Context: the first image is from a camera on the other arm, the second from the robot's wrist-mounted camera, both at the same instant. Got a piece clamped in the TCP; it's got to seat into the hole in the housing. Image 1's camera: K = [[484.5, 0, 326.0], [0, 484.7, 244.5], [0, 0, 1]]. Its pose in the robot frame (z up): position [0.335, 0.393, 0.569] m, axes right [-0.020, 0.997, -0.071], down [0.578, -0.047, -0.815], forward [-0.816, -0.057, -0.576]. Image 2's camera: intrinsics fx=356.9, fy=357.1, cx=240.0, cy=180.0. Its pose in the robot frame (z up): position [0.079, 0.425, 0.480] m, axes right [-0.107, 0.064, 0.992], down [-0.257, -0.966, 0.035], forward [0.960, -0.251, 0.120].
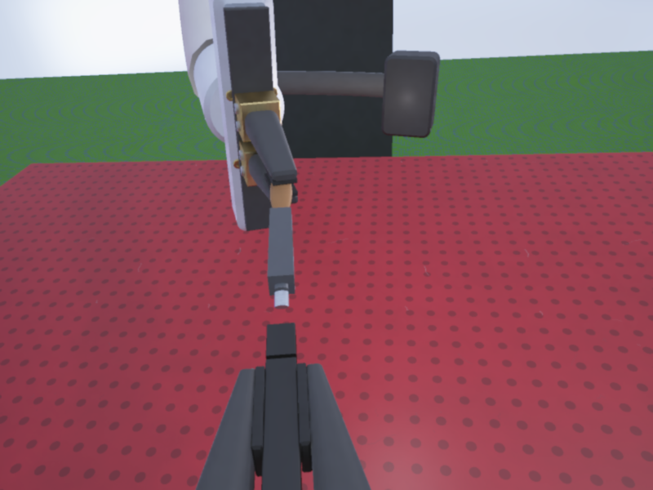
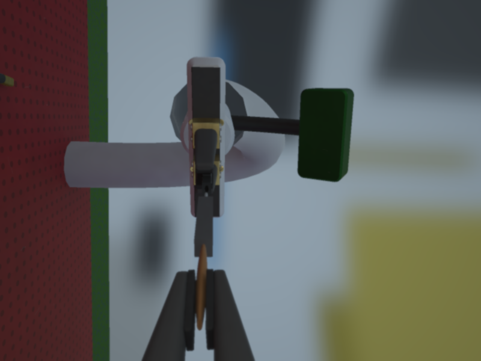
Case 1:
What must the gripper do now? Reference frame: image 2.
It's lined up and straight, so slide it straight in.
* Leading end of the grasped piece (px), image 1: [281, 307]
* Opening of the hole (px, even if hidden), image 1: [281, 330]
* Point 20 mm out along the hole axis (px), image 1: [281, 280]
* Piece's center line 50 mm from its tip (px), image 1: [281, 212]
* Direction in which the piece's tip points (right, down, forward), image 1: [0.08, 0.54, -0.83]
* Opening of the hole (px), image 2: [206, 188]
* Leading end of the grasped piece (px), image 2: [206, 195]
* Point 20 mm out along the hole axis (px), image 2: [205, 205]
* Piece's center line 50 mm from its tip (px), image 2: [203, 252]
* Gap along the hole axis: 8.7 mm
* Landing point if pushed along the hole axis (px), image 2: [206, 188]
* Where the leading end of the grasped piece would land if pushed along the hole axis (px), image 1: [281, 330]
